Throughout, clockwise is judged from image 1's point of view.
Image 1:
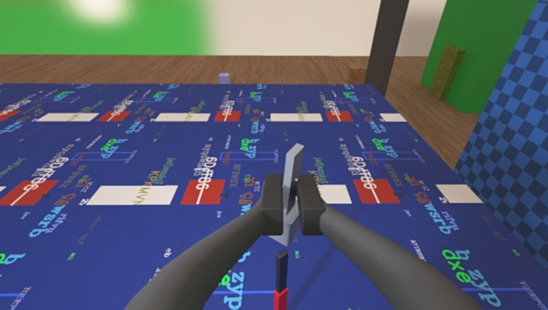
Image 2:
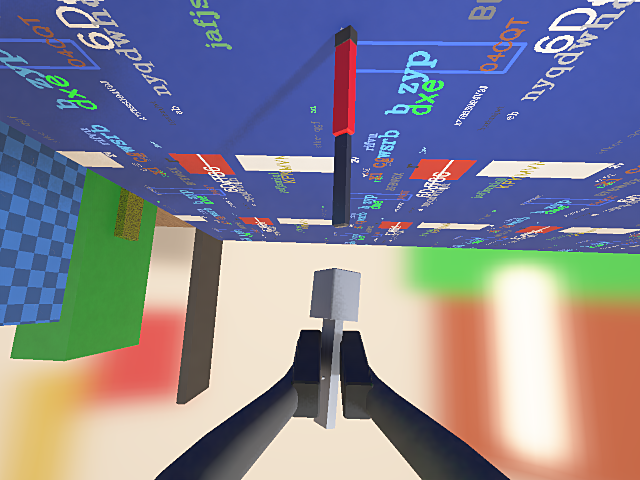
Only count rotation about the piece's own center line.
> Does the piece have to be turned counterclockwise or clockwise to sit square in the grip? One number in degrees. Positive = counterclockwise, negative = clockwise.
31
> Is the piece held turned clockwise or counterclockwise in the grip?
Clockwise
